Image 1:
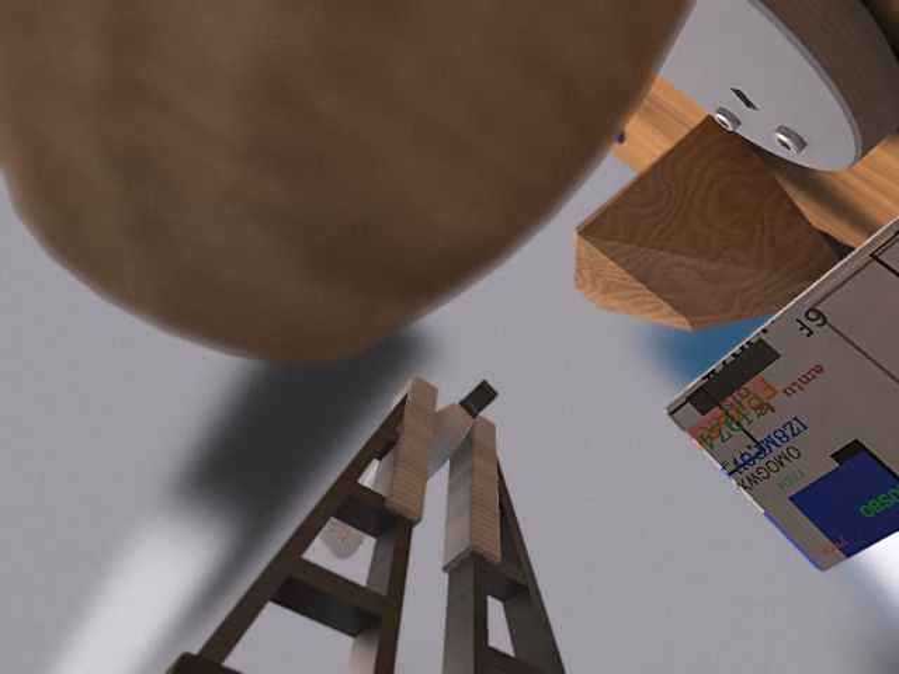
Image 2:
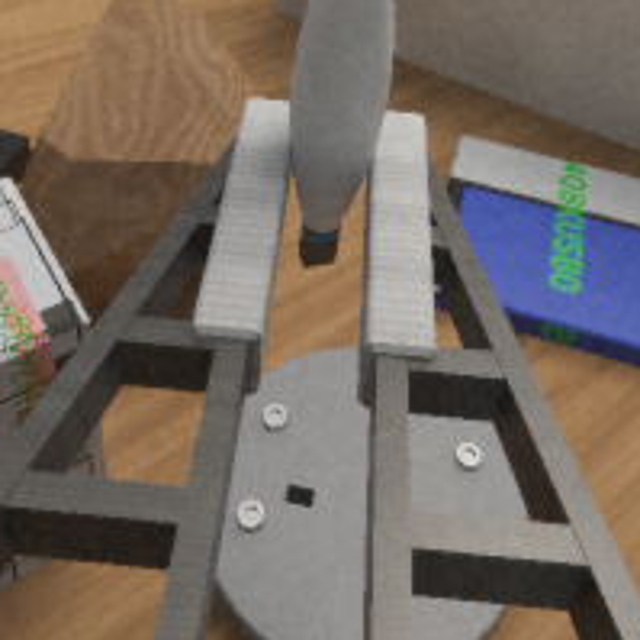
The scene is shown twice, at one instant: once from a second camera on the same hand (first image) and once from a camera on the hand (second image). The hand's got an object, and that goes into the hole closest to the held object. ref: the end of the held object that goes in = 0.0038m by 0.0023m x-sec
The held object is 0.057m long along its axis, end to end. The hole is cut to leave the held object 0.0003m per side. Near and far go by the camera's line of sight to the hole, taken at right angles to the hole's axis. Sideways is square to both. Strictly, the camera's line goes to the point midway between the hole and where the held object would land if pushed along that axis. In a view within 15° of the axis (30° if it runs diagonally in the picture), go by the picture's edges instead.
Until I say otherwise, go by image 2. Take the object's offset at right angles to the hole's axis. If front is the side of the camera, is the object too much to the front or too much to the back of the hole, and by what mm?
Too much to the front, 4.2 mm.
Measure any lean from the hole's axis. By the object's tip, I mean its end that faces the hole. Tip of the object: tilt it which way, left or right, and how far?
2.0° to the right
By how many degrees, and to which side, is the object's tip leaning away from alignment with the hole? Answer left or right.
2.0 degrees, left
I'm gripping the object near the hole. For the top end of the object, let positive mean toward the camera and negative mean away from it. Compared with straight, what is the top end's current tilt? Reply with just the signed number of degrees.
-2.5
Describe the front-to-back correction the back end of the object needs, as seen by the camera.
Leaning toward the camera
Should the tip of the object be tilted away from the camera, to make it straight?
Yes
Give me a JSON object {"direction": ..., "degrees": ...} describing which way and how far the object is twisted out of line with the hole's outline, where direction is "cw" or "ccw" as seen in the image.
{"direction": "ccw", "degrees": 28.2}
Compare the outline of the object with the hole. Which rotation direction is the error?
Counterclockwise
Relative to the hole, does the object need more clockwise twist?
Yes.
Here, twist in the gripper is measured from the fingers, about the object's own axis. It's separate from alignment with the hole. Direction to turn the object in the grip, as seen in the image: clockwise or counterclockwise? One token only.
clockwise
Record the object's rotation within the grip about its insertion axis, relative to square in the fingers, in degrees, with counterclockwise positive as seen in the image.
+22.1°
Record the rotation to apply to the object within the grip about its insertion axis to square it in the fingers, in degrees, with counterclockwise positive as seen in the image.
-22.1°
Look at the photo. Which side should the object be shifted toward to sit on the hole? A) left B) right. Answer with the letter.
B
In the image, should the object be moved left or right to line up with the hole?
Right
